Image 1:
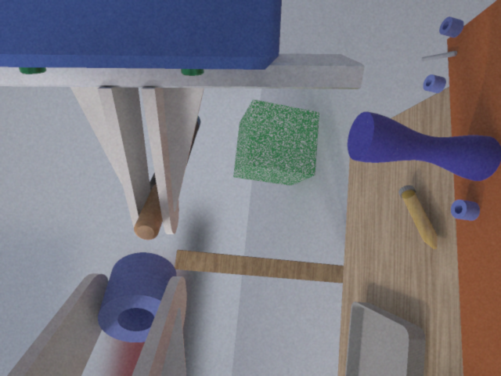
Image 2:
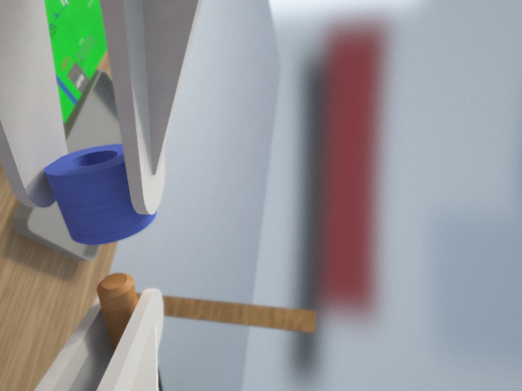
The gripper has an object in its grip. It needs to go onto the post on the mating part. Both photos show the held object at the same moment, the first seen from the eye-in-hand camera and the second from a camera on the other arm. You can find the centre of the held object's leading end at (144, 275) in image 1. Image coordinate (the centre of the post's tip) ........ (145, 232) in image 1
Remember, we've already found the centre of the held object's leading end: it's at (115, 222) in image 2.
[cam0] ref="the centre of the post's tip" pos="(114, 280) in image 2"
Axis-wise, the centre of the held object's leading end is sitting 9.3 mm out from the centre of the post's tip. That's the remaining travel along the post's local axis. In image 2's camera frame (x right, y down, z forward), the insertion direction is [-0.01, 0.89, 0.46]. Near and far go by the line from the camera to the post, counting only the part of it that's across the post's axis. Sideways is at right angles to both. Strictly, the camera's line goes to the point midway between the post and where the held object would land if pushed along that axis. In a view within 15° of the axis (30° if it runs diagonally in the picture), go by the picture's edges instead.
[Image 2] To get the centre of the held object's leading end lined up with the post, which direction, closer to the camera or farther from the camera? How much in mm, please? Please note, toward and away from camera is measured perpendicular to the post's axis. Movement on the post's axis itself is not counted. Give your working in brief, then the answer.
Image 2: leading end at (115, 222), post at (114, 280)
Image 1: leading end at (144, 275), post at (145, 232)
Let g be the gap along the axis, d the offset away from image 2's camera, and s the offset to the right in image 2
s ≈ 2.5 mm
In image 2 it looks 11.7 mm out along the axis: 0.79 g + 0.62 d - 0.01 s = 11.7
In image 1 it looks 4.1 mm across the axis (right is positive): 0.79 d - 0.61 s = 4.1
Solving: g = 9.3 mm, d = 7.1 mm
Answer: closer, 7.1 mm
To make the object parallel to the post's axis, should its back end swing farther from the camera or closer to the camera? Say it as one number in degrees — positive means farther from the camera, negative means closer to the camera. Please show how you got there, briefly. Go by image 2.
Leading end at (115, 222)
10 mm back along its center line: (101, 178)
If it were straight, that would be at (105, 179)
The difference has a component of 1.4 px farther from the camera
At about 1.98 px/mm, that's 1.4 / 1.98 = 0.7 mm
Its back end leans asin(0.7 / 10) = 4° that way, so its leading end points closer to the camera
Answer: -4
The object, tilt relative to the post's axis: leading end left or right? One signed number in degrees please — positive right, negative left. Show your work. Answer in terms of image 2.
Leading end at (115, 222)
10 mm back along its center line: (101, 178)
If it were straight, that would be at (105, 179)
The difference has a component of 4.6 px left
At about 5.53 px/mm, that's 4.6 / 5.53 = 0.8 mm
Its back end leans asin(0.8 / 10) = 5° that way, so its leading end points right
Answer: 5
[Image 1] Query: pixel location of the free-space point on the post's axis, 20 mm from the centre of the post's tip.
(124, 284)
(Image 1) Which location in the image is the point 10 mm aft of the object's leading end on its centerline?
(139, 305)
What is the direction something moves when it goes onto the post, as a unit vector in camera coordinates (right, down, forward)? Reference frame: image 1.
[-0.02, -0.50, 0.87]
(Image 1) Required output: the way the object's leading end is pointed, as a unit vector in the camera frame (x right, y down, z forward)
[-0.13, -0.52, 0.85]
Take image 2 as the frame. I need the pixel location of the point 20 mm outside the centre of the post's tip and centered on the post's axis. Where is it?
(93, 193)
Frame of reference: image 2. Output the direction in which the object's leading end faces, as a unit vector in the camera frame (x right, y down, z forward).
[0.09, 0.89, 0.44]
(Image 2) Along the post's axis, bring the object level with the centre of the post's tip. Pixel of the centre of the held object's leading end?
(122, 257)
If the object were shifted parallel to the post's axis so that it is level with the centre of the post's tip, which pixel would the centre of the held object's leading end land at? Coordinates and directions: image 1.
(152, 252)
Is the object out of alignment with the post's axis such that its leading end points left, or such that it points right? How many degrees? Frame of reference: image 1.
left, 6°
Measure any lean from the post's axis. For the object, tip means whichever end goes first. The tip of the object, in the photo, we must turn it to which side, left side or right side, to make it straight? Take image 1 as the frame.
right
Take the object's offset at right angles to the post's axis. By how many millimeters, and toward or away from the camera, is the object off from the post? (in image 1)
6.5 mm away from the camera.
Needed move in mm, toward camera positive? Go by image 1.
6.5 mm
